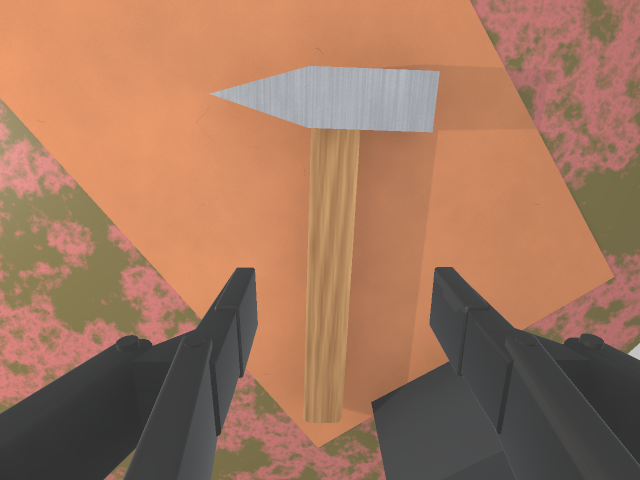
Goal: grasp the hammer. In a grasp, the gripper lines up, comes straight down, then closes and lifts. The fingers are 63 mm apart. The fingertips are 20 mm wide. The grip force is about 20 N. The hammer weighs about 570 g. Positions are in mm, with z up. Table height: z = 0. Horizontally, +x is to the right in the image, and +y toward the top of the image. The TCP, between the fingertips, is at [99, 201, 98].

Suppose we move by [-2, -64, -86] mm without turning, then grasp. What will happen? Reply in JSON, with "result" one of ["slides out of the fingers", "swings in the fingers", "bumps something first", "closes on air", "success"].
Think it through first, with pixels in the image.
Open fingertips: [278, 330] and [379, 330]
Their height above the table: 12 mm
Way in: clear.
The fingers overlap it by 9 mm from their tips.
Width at the pads: 24 mm
Once gripped, the pads press on it head-on.
Weight: about 570 g
Center of mass: [341, 121], 124 mm horizontally from the middle of where it's gripped
That's more twist than the pads can resist.
Answer: {"result": "swings in the fingers"}
